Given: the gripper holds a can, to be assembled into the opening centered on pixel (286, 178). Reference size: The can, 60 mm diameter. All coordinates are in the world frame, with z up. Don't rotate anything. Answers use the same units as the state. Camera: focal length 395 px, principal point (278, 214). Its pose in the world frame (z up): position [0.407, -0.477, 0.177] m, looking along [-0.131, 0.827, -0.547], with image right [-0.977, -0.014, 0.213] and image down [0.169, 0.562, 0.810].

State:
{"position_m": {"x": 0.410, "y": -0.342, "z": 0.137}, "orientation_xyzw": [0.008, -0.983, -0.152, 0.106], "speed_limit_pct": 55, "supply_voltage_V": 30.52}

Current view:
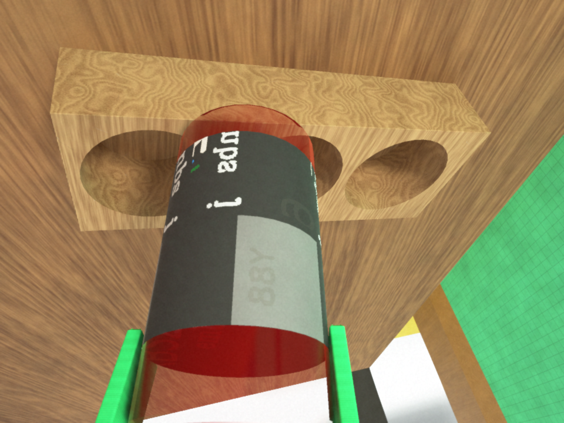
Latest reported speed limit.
55%
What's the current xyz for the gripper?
{"x": 0.410, "y": -0.342, "z": 0.137}
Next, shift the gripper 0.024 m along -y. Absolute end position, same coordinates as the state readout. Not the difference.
{"x": 0.410, "y": -0.366, "z": 0.137}
